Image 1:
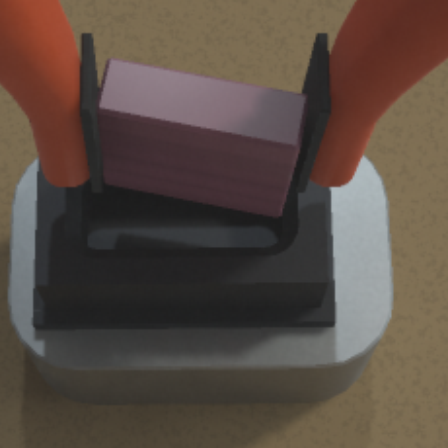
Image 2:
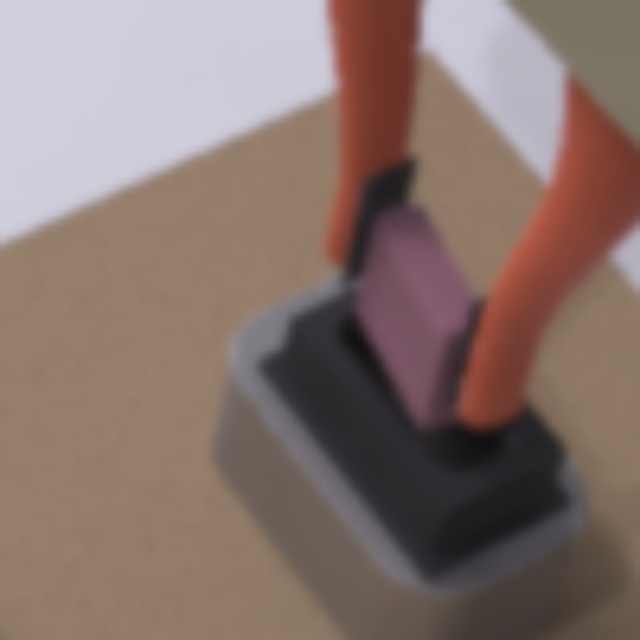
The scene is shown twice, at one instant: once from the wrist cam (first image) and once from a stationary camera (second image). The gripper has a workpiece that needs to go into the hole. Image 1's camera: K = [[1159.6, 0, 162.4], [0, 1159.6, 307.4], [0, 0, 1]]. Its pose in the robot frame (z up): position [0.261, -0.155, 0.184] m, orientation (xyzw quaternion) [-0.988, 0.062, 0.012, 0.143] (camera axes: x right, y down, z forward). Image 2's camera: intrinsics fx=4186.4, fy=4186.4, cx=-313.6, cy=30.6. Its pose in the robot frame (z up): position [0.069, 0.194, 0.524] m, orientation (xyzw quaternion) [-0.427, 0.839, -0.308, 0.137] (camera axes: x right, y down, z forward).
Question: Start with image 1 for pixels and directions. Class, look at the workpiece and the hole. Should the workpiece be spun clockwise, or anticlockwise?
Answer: anticlockwise
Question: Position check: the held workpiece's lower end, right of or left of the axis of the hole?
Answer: Right
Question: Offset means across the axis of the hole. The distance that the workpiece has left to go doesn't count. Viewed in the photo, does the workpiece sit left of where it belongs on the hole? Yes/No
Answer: No
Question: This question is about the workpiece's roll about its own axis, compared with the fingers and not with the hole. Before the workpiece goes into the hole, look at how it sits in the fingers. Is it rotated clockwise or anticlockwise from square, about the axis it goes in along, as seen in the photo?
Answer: It's rotated clockwise from square.
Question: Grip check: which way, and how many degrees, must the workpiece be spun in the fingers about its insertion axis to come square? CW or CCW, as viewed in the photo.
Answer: CCW 12°
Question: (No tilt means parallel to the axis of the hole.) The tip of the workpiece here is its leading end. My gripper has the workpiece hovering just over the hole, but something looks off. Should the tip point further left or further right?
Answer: Further right.
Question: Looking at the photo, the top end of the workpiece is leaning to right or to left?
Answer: right
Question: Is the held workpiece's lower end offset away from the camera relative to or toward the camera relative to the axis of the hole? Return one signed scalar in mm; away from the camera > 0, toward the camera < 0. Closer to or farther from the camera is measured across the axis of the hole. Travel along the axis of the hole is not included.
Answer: 2
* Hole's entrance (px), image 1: (181, 205)
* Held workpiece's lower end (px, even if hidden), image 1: (196, 177)
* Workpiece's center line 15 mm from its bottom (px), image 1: (200, 127)
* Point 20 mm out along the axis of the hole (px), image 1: (176, 139)
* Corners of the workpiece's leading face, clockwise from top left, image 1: (118, 140), (285, 172), (276, 215), (108, 182)
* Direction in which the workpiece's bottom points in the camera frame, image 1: [0.00, 0.27, 0.96]
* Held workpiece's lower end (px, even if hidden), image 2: (409, 364)
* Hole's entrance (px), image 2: (427, 382)
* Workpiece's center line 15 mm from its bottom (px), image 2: (426, 297)
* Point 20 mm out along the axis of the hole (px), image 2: (452, 298)
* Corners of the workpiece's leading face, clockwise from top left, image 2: (358, 310), (395, 300), (461, 419), (422, 429)
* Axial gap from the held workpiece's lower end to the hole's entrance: 3 mm
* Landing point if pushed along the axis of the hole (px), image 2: (405, 378)
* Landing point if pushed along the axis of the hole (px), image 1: (197, 187)
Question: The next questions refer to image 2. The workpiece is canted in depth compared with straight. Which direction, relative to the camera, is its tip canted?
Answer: Toward the camera
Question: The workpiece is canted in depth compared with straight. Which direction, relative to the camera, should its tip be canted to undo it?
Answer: Away from the camera
